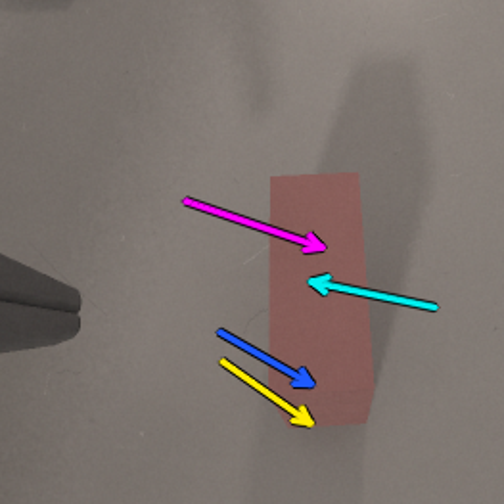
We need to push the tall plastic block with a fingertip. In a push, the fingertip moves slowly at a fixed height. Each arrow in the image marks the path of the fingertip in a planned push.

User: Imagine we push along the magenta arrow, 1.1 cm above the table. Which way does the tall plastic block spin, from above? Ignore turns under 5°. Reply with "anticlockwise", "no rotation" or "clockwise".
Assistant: clockwise
